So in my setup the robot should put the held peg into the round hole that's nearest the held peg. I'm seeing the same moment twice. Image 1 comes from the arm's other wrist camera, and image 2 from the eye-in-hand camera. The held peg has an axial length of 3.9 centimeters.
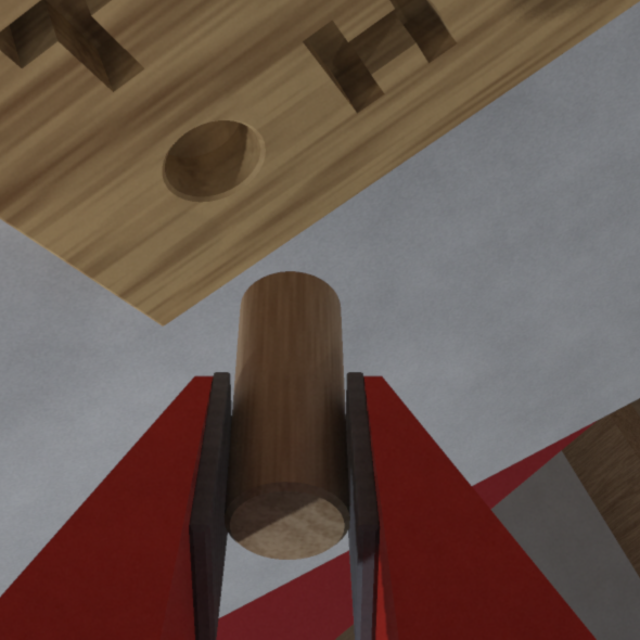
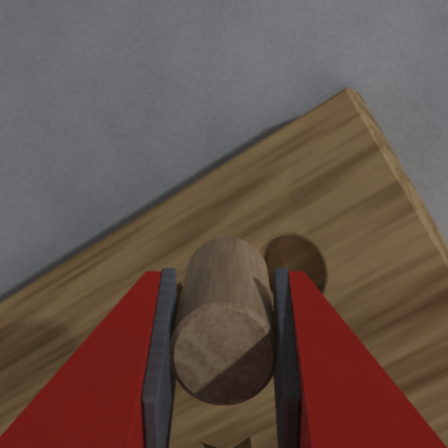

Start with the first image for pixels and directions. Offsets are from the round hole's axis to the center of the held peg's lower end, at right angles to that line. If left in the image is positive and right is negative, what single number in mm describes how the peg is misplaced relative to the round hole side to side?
-2 mm
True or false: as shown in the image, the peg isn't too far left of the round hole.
True
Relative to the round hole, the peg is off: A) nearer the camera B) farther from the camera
B
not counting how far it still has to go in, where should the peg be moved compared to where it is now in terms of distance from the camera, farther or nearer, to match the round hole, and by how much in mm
nearer, 3 mm
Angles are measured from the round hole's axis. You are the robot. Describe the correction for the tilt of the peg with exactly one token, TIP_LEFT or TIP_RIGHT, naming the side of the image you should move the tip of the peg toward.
TIP_LEFT
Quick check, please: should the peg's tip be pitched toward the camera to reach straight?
Yes
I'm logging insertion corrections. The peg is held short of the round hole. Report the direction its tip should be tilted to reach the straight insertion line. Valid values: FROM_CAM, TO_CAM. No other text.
TO_CAM
